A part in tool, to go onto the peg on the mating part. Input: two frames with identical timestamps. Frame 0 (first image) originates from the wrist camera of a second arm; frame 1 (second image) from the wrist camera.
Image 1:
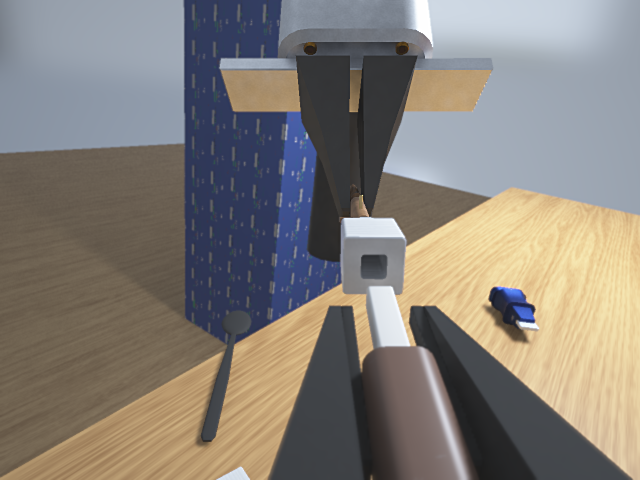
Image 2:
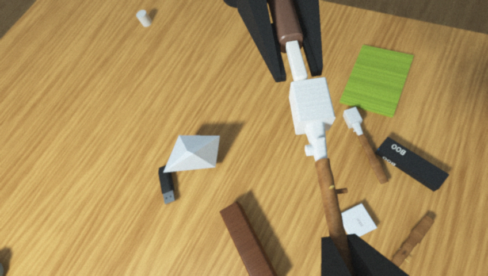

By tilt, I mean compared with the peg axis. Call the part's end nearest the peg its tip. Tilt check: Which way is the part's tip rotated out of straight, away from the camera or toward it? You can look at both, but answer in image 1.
The tip is rotated 8° toward the camera.
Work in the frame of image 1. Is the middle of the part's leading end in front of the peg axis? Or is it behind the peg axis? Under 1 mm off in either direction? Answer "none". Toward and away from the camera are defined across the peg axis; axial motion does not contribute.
in front
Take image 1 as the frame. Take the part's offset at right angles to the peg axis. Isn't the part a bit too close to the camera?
Yes
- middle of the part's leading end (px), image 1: [373, 266]
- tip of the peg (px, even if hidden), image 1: [378, 295]
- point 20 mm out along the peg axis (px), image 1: [368, 250]
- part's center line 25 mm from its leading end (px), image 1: [364, 234]
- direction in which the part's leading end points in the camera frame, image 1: [-0.02, 0.29, -0.96]
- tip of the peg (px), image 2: [301, 81]
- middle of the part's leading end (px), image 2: [306, 87]
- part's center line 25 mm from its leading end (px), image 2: [319, 148]
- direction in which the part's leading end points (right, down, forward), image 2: [-0.11, -0.93, 0.34]
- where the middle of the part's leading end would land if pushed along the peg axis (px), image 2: [303, 76]
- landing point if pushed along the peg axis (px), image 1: [377, 281]
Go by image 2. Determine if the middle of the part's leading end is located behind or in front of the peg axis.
in front
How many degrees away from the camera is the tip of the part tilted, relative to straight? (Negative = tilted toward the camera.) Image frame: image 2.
-8°
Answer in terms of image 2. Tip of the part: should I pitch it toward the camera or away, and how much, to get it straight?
Away, 8°
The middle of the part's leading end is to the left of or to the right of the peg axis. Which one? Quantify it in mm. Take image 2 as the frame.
1.1 mm right
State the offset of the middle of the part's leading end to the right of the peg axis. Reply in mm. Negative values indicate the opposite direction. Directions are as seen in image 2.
+1.1
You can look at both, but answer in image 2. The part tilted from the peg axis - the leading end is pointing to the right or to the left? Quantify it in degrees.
3° right
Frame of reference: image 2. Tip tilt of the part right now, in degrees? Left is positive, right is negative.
-3°
